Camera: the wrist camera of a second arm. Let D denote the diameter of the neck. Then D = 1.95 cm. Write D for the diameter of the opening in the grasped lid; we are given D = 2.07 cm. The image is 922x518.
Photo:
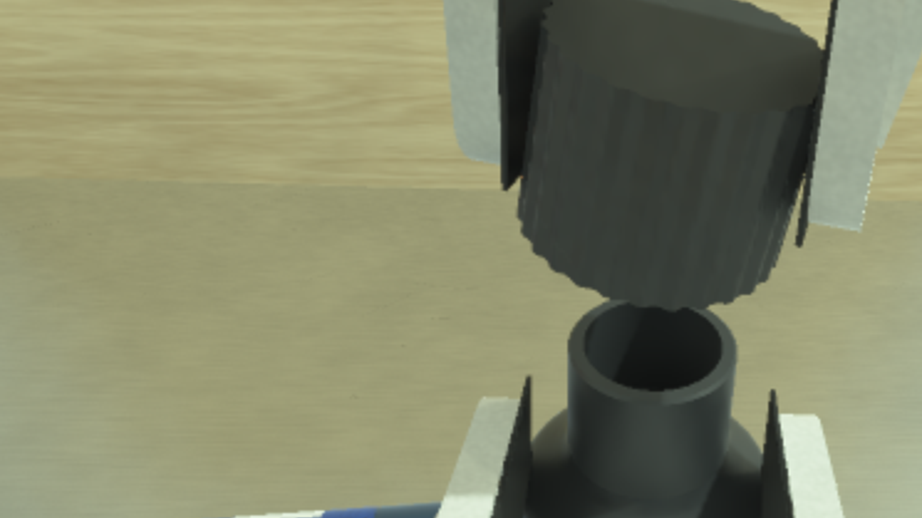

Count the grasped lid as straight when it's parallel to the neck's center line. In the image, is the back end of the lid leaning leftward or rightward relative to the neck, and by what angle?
Rightward, 8°

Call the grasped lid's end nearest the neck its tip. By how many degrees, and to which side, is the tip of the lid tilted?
8° to the left

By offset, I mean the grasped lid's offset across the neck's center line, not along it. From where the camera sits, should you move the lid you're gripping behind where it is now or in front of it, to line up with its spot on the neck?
Behind

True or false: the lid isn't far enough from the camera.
True

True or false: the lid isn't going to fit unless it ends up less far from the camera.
False

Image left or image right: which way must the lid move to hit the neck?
Image right

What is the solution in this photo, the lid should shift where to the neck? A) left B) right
B

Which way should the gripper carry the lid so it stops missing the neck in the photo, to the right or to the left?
It should carry it to the right.
